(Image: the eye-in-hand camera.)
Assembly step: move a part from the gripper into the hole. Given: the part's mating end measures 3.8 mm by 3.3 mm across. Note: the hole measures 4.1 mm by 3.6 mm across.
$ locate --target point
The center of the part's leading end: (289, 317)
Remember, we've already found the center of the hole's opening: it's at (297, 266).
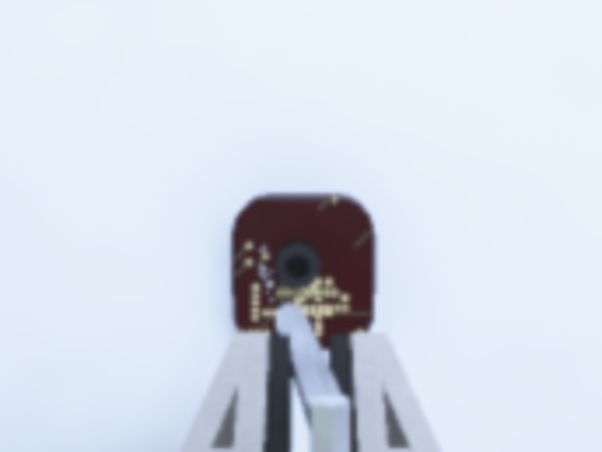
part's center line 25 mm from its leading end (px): (305, 359)
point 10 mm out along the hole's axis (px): (295, 281)
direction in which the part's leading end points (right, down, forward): [-0.09, -0.17, 0.98]
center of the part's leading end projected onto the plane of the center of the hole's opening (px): (296, 259)
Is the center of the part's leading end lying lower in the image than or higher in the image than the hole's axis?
higher
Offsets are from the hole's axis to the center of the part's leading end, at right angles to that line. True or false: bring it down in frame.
True
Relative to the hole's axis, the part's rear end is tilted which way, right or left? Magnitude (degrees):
6° right
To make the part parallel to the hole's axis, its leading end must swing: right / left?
right
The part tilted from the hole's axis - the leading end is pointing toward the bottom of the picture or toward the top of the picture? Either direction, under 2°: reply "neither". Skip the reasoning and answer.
down
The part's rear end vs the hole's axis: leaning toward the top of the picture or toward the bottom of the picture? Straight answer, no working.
up
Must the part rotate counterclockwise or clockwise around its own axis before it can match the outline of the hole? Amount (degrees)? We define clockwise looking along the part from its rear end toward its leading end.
Hard to tell from this view: probably between 27° clockwise and 7° counterclockwise. A closer look or another angle would help.
